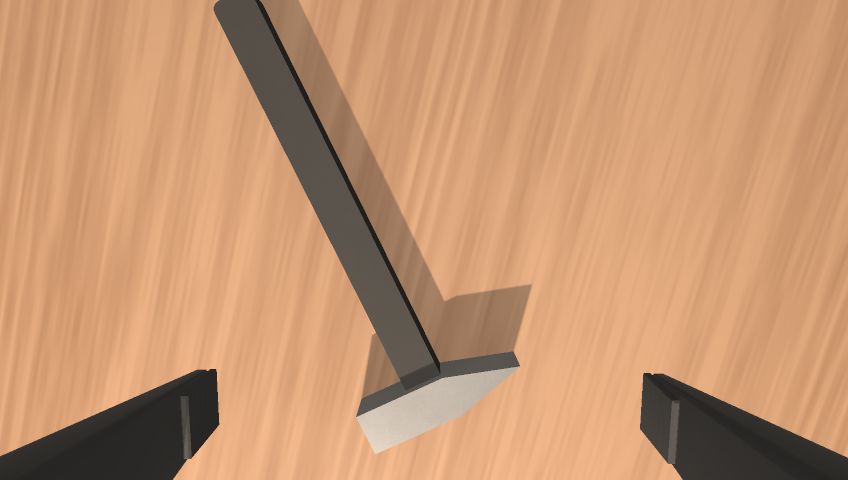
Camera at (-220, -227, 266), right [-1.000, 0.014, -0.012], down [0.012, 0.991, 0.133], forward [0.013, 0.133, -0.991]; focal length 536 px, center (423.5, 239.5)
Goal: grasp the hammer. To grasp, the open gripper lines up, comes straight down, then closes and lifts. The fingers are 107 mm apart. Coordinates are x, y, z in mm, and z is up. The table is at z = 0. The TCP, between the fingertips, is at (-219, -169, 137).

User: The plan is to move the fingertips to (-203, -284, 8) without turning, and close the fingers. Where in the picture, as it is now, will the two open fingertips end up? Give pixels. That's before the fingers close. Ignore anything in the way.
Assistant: (276, 44) and (507, 44)

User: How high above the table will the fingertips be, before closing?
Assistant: 8 mm

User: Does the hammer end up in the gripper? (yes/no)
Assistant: no
